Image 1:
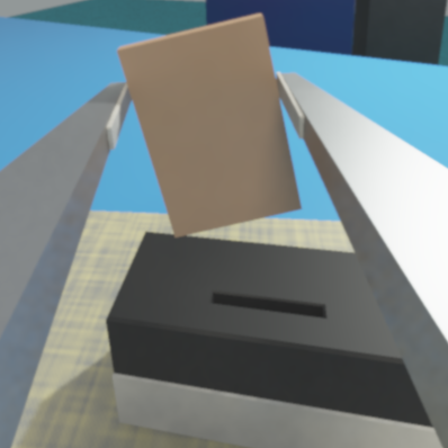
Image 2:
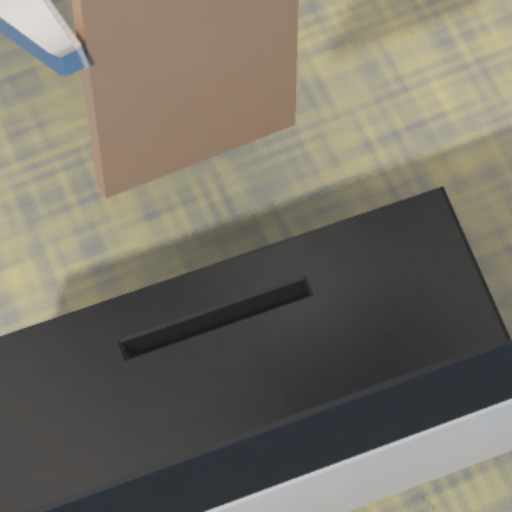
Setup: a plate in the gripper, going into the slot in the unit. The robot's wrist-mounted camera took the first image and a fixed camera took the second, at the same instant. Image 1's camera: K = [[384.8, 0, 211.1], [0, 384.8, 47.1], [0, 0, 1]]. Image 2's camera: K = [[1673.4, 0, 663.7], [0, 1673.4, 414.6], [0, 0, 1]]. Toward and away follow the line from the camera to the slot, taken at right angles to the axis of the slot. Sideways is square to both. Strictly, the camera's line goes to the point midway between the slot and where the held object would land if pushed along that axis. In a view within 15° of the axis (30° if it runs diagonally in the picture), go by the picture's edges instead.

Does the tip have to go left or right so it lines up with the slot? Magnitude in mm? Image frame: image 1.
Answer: 10 mm right
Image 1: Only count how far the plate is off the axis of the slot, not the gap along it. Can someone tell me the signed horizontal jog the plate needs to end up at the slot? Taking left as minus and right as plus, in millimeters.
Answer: +10 mm
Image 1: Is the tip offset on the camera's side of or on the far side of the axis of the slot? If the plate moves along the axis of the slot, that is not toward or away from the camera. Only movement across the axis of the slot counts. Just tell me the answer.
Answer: camera's side
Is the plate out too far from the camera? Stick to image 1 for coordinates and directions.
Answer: No
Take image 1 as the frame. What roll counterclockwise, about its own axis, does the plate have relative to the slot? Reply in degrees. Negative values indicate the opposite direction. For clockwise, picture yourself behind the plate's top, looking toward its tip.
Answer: 12
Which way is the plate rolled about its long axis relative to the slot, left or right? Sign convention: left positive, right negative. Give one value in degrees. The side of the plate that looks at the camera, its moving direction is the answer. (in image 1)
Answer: -12
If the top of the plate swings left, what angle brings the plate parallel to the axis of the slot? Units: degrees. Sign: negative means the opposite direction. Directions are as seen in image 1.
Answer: -11
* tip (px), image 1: (237, 219)
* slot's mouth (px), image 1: (266, 303)
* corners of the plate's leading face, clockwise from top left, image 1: (175, 229), (299, 201), (302, 209), (175, 238)
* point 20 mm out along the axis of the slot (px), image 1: (267, 260)
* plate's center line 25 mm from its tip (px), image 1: (220, 150)
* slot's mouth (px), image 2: (216, 317)
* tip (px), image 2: (198, 154)
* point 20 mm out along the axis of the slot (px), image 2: (195, 270)
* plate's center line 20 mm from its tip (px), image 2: (195, 86)
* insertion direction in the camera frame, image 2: [-0.03, 0.43, 0.90]
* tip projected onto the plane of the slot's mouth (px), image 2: (243, 269)
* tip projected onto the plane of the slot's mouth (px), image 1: (240, 325)
